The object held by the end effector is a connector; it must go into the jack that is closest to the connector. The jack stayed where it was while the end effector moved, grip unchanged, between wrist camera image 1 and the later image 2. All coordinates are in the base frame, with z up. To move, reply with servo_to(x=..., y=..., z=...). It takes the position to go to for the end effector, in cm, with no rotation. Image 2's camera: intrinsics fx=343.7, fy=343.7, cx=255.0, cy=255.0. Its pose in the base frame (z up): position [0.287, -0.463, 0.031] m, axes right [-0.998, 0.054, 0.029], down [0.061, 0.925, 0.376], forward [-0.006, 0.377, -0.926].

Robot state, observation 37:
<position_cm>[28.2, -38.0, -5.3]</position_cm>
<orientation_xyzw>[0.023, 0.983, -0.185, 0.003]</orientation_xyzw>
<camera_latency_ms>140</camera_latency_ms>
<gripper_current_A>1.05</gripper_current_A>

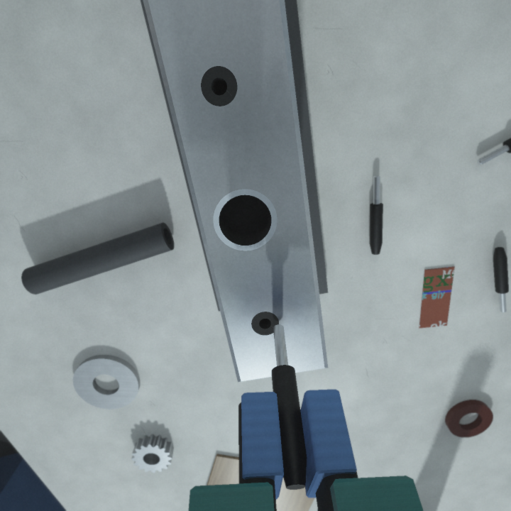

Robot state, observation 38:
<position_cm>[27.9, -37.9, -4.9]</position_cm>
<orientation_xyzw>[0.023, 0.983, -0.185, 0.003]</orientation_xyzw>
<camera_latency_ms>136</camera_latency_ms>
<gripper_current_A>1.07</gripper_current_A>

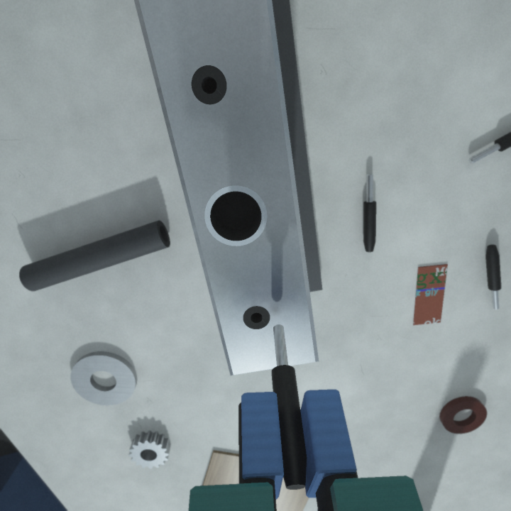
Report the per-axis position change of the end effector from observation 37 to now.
[-0.3, 0.1, 0.4]

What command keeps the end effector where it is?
servo_to(x=27.9, y=-37.9, z=-4.9)
